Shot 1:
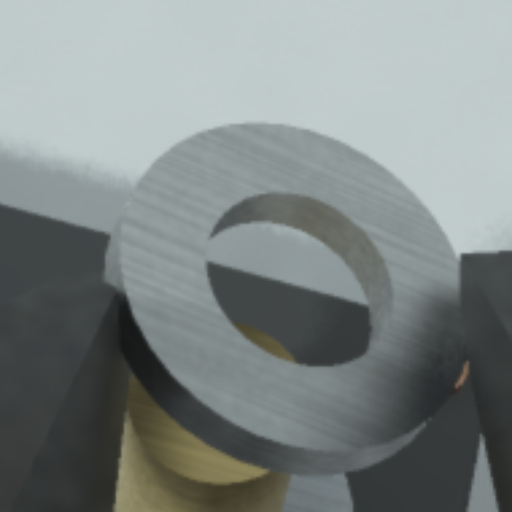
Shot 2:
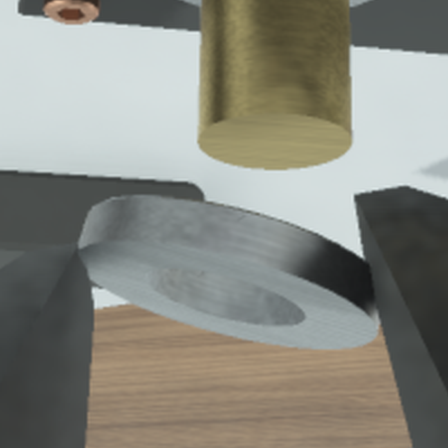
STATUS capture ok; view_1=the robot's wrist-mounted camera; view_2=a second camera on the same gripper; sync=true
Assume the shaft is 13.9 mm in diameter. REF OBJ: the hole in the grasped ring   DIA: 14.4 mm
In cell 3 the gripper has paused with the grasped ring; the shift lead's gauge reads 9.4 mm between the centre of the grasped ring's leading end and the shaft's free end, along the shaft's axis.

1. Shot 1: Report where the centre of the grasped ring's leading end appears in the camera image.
(280, 305)

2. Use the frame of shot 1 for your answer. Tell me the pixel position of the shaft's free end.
(219, 399)

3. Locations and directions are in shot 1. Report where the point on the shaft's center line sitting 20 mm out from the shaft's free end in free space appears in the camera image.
(251, 252)

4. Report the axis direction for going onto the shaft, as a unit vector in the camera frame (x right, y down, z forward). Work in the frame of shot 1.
[-0.16, 0.65, 0.74]

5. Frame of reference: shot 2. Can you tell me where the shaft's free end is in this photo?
(274, 142)

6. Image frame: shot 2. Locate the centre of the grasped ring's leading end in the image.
(236, 253)

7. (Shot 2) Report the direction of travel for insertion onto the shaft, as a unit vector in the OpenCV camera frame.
[0.00, -0.90, 0.45]

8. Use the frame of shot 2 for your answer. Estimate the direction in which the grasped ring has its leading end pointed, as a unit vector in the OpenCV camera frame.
[0.23, -0.87, 0.42]

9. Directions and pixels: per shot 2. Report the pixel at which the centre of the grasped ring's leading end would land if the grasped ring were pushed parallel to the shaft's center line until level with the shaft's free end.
(237, 153)

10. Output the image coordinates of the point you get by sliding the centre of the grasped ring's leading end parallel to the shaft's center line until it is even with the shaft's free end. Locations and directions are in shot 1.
(264, 371)

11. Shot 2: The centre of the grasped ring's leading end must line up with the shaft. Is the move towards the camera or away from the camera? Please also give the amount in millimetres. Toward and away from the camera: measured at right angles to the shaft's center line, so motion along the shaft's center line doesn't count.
2.8 mm towards

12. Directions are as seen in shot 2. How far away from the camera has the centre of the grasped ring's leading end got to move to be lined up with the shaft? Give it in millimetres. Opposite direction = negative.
-2.8

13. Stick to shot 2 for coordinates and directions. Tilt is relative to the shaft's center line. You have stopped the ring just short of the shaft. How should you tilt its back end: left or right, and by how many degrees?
Right, 13.3°

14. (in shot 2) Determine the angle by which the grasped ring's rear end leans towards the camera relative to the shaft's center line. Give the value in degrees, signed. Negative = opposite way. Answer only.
-0.7

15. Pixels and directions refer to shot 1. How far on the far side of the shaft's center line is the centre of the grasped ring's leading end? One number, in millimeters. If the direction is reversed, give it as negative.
3.2

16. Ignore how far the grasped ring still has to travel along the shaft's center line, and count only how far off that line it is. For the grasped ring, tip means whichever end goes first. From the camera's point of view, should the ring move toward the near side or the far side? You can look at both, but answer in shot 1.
Toward the near side.
